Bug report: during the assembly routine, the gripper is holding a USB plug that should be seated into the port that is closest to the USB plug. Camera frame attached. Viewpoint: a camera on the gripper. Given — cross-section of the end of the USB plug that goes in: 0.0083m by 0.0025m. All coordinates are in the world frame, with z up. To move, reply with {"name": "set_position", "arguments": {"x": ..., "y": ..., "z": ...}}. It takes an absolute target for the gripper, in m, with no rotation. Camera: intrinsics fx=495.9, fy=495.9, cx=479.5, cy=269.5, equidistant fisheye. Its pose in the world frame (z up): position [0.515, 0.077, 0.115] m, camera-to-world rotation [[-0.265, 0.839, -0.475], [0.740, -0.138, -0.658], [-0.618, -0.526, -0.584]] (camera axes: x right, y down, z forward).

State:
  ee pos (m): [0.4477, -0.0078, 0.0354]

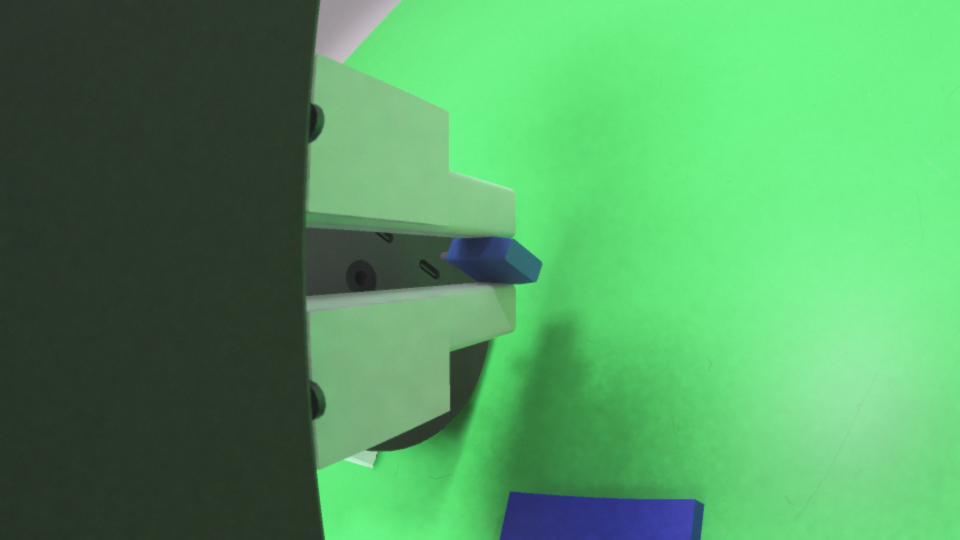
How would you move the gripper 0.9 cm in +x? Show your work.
Now at [0.4477, -0.0078, 0.0354]
Move by [0.0090, 0.0000, 0.0000]
x: 0.4477 + 0.0090 = 0.4567
y: -0.0078 + 0.0000 = -0.0078
z: 0.0354 + 0.0000 = 0.0354
Answer: {"name": "set_position", "arguments": {"x": 0.4567, "y": -0.0078, "z": 0.0354}}
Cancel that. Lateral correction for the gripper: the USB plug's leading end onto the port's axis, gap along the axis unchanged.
{"name": "set_position", "arguments": {"x": 0.4463, "y": -0.0078, "z": 0.0320}}
